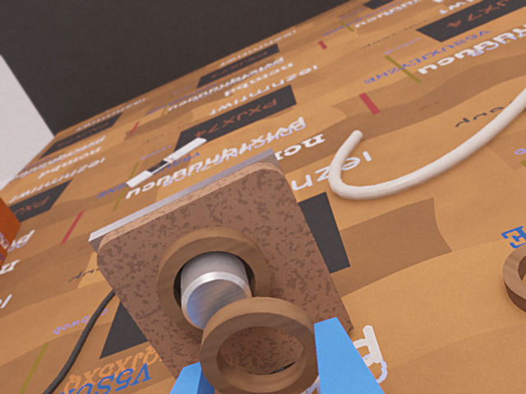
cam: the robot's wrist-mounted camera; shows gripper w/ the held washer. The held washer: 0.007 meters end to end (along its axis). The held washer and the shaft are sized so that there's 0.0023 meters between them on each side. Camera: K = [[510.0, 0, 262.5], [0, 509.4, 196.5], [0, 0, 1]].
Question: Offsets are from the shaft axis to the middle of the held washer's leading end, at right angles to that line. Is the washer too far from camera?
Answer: Yes
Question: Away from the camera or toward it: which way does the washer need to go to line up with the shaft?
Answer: toward
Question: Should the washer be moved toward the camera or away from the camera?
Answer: toward the camera
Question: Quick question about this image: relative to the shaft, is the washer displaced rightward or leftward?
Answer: It's displaced rightward.
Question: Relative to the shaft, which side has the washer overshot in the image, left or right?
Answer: Right
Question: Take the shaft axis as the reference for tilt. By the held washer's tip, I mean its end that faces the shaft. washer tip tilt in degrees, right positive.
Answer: 9.8
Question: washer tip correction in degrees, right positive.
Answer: -9.8
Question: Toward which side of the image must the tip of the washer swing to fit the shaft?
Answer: Left
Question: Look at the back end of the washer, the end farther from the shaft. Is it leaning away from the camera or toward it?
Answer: Away
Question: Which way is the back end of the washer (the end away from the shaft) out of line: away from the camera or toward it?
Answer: Away from the camera
